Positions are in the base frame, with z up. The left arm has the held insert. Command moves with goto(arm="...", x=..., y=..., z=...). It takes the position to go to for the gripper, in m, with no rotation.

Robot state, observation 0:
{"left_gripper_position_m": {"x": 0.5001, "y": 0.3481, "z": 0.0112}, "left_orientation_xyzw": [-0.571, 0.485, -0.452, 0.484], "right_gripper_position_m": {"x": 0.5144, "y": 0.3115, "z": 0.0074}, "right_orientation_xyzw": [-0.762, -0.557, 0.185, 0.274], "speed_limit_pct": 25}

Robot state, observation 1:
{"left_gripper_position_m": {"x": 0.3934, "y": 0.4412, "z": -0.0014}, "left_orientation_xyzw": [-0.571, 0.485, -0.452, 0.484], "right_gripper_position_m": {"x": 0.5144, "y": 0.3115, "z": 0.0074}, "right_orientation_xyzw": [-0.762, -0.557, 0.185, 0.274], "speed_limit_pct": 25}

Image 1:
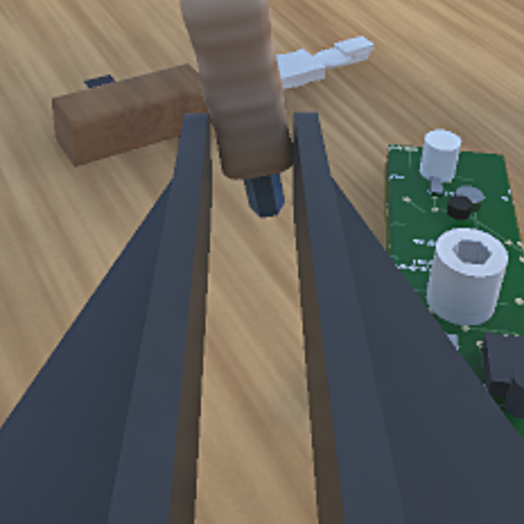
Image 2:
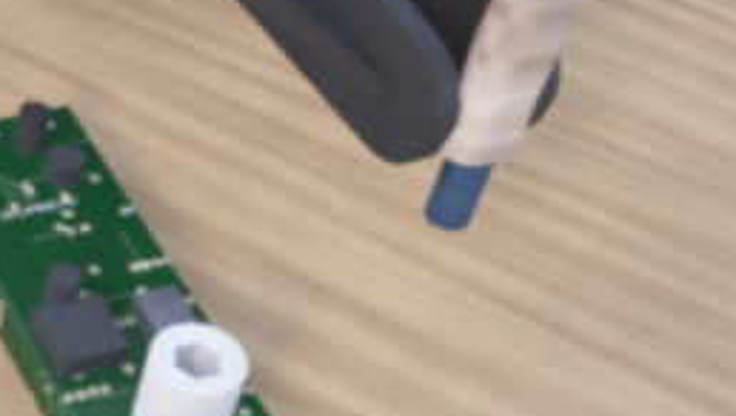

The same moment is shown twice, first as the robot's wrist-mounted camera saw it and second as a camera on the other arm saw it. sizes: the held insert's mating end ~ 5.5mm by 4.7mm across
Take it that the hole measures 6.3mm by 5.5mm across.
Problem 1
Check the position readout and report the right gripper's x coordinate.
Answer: 0.5144
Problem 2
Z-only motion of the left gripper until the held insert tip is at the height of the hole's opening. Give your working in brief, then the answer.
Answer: Now at {"x": 0.3934, "y": 0.4412, "z": -0.0014}
Move by {"x": 0.0000, "y": 0.0000, "z": -0.0090}
x: 0.3934 + 0.0000 = 0.3934
y: 0.4412 + 0.0000 = 0.4412
z: -0.0014 - 0.0090 = -0.0104
Final answer: goto(arm="left", x=0.3934, y=0.4412, z=-0.0104)
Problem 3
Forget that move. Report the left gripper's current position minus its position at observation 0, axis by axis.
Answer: {"x": -0.1067, "y": 0.0931, "z": -0.0126}
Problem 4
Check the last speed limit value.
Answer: 25%
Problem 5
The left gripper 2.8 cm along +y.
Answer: goto(arm="left", x=0.3934, y=0.4692, z=-0.0014)
